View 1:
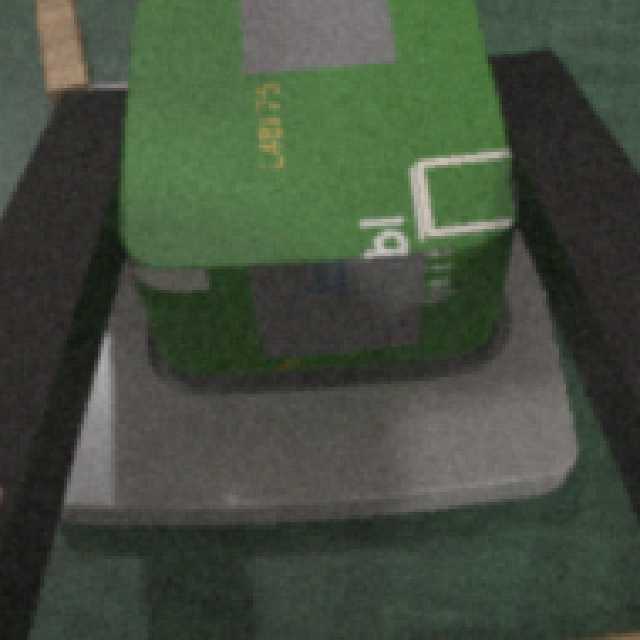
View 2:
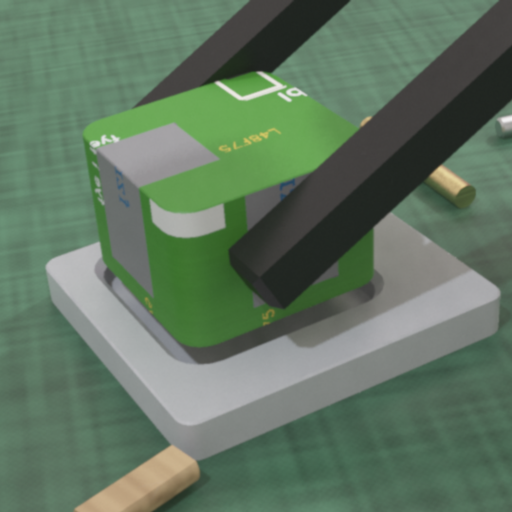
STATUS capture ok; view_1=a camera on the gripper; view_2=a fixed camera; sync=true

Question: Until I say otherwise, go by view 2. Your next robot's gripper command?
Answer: It's lined up and straight, so slide it straight in.
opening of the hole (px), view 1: (321, 236)
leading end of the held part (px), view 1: (320, 228)
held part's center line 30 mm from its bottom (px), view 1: (311, 120)
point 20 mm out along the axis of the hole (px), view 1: (316, 169)
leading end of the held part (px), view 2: (234, 264)
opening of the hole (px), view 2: (234, 274)
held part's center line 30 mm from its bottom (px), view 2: (224, 152)
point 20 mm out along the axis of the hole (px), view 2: (228, 202)
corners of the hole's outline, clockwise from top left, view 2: (92, 261), (271, 197), (388, 287), (190, 367)
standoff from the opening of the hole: 2.8 mm
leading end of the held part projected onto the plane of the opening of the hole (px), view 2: (235, 274)
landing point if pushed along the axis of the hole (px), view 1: (320, 236)
